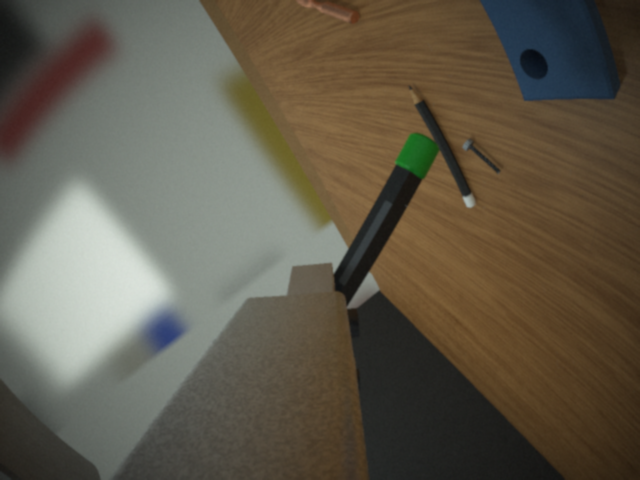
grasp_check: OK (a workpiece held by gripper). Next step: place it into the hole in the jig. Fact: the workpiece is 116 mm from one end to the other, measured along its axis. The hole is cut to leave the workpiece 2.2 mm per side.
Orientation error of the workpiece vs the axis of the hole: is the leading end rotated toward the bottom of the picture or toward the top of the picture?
up

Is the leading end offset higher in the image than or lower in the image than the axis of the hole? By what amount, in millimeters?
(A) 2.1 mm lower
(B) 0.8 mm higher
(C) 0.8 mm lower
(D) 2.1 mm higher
A

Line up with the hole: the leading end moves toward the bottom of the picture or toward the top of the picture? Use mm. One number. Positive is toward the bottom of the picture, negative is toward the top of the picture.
-2.1

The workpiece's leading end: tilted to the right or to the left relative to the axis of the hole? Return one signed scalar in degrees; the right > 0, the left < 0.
-21.1

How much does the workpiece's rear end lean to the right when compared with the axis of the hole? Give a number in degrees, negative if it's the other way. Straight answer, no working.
21.1
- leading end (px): [426, 139]
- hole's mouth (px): [533, 64]
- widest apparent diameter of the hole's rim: 33 px
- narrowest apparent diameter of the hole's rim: 25 px
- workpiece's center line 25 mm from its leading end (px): [386, 212]
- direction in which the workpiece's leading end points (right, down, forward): [0.47, -0.86, -0.21]
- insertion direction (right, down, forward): [0.79, -0.60, 0.09]
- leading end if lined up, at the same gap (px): [428, 136]
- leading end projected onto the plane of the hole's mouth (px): [531, 66]
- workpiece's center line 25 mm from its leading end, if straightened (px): [362, 185]
